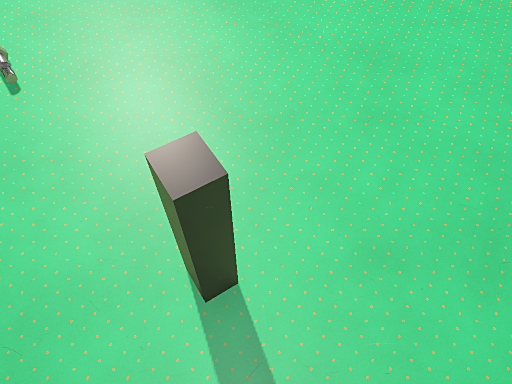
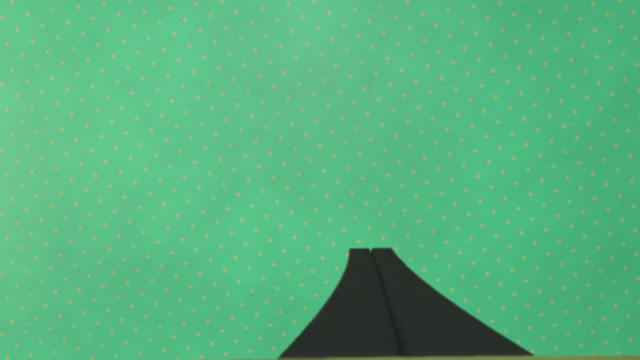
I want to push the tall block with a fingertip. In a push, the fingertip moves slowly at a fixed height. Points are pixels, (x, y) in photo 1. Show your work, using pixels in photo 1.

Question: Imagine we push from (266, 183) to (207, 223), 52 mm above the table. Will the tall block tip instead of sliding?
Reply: Center of mass: (201, 232)
The push is 52 mm up, and the edge of the base is 10 mm past the center of mass.
Tipping takes table friction over about 0.2, and most tables have more.
Answer: Yes.
